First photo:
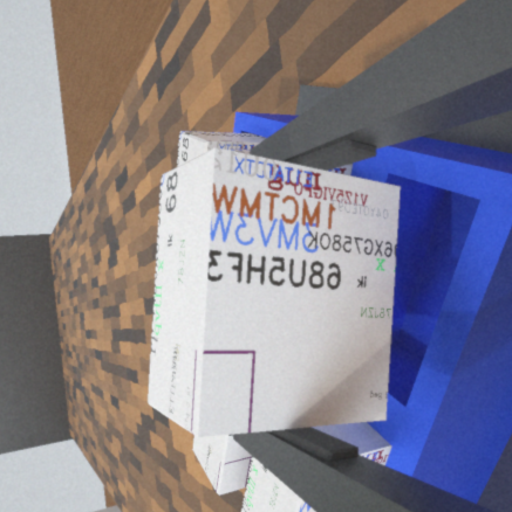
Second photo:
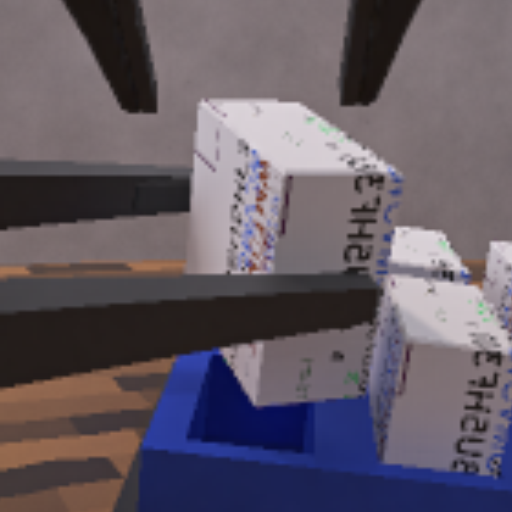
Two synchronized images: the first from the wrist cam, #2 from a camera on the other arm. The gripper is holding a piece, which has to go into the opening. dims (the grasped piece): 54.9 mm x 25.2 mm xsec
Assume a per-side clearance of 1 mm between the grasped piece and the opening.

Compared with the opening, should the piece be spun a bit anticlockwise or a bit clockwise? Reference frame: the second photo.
clockwise

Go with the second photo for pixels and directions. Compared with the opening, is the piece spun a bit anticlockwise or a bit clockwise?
anticlockwise

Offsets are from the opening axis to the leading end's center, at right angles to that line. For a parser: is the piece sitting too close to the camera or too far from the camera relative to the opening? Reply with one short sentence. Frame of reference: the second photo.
It is too far from the camera.

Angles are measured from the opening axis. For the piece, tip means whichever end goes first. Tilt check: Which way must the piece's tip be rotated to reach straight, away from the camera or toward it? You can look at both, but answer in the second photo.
The tip must be rotated 9° toward the camera.

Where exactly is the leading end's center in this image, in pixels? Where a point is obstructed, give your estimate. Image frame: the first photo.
(354, 301)

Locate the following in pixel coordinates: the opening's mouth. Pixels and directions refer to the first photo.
(397, 291)

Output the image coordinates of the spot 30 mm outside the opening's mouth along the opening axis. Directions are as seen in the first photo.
(304, 302)

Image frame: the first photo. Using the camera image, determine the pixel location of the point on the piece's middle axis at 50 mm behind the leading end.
(180, 291)

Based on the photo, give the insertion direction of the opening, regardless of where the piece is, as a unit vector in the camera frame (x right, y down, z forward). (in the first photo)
[0.92, -0.10, 0.37]

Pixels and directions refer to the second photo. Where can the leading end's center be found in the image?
(266, 343)

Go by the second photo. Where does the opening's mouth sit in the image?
(256, 398)

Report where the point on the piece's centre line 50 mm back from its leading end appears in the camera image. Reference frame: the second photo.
(292, 136)

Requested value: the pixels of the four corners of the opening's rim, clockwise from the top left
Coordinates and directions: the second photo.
(211, 353), (313, 365), (314, 454), (185, 439)

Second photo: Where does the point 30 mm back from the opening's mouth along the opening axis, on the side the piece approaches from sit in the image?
(271, 275)

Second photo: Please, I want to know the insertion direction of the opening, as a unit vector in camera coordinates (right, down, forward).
[-0.11, 0.91, 0.41]

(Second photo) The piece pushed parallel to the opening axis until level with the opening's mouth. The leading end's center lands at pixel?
(260, 395)

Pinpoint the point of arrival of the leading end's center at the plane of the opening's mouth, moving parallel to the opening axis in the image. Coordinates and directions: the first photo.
(393, 296)
